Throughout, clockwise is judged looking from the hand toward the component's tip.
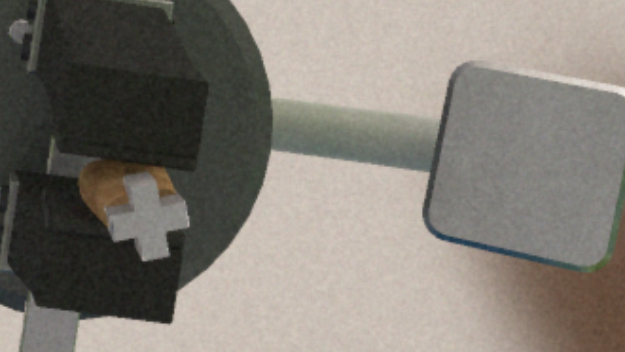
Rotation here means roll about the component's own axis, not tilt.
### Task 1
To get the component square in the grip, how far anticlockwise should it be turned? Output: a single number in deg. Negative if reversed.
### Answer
19

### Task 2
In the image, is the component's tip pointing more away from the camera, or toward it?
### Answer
toward
